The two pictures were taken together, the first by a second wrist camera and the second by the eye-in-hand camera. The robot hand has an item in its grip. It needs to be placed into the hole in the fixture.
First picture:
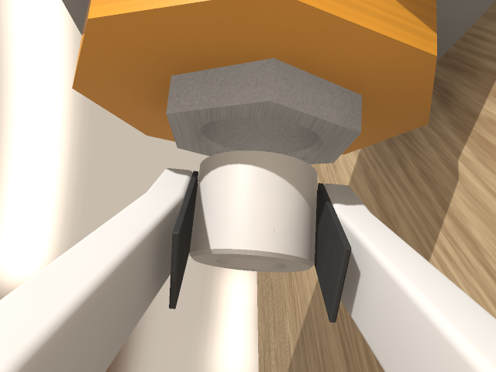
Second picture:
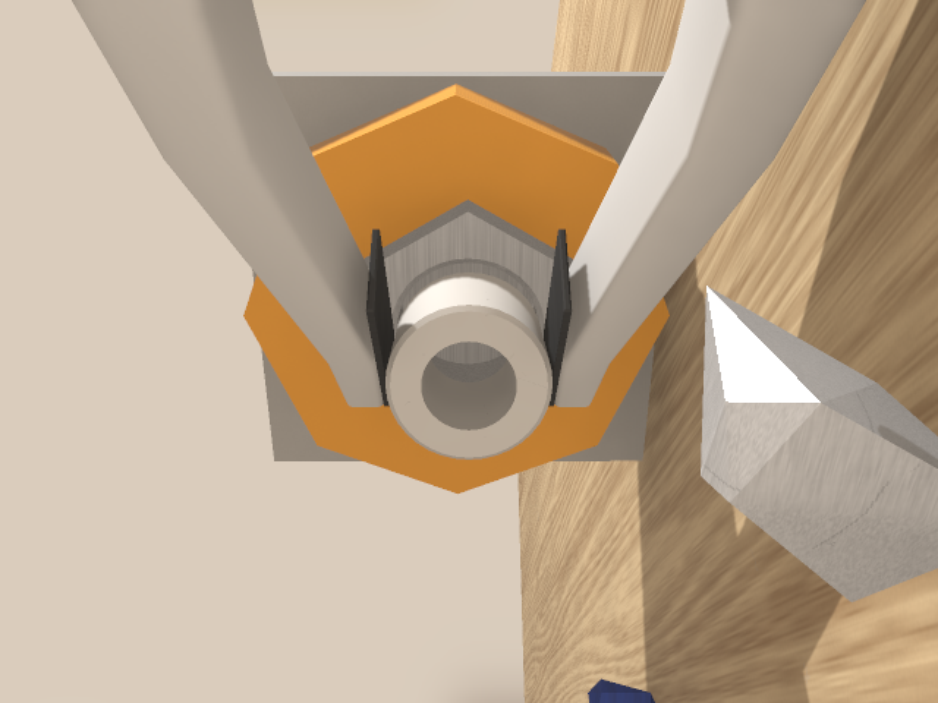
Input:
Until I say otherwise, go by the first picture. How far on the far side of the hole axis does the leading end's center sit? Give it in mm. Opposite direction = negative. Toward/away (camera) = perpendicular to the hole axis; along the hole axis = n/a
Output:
-1.8

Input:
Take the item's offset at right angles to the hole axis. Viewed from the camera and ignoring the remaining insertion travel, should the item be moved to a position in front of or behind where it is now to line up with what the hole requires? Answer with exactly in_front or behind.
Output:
behind

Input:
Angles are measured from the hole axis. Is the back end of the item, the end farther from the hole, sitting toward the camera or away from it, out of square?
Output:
Toward the camera

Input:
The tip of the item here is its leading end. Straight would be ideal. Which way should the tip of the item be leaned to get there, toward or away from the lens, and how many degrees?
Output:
Toward the lens, 5°
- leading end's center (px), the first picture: (258,173)
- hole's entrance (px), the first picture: (259,141)
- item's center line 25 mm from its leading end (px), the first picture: (252,248)
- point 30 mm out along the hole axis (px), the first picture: (252,229)
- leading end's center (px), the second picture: (469,343)
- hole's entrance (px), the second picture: (467,332)
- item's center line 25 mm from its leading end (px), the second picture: (469,379)
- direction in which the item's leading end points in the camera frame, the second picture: [0.00, -0.34, 0.94]
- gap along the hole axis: 11.5 mm
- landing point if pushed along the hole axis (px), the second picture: (468,326)
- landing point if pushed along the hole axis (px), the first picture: (260,139)
